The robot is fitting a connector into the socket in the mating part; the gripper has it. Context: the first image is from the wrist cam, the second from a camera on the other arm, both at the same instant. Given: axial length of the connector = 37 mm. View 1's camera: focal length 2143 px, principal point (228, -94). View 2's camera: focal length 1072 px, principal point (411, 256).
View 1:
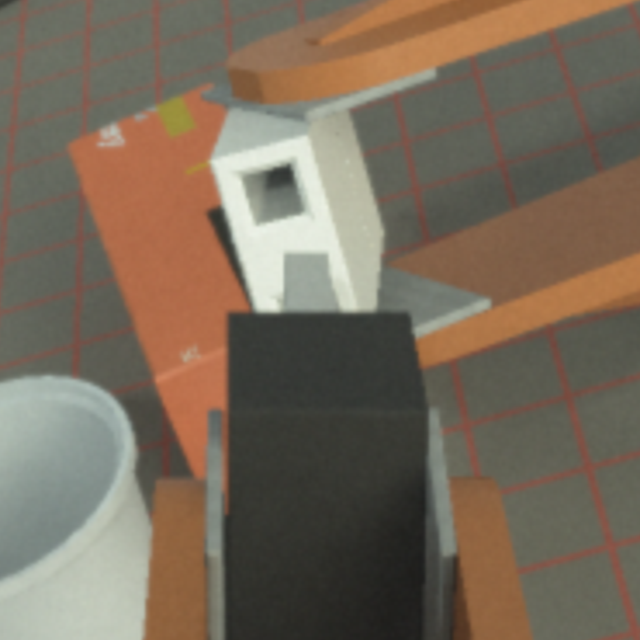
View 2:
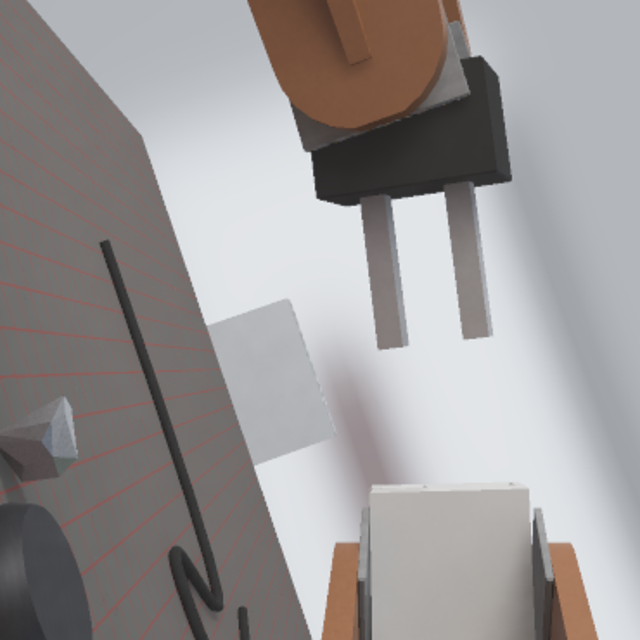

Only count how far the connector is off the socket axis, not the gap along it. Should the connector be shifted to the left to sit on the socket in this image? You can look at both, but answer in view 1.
Yes

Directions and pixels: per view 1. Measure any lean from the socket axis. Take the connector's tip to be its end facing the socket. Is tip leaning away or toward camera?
toward

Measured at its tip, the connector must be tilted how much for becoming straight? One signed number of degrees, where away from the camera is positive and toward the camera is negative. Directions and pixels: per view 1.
+3°

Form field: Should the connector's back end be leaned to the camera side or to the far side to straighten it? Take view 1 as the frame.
The back end should be leaned 3° to the camera side.

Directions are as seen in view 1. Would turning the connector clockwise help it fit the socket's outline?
No.

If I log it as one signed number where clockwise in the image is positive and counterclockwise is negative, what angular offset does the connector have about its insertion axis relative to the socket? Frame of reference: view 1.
17°

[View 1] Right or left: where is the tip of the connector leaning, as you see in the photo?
left

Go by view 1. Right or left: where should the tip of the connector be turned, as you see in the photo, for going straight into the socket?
right

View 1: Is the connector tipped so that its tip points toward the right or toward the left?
Its tip points toward the left.
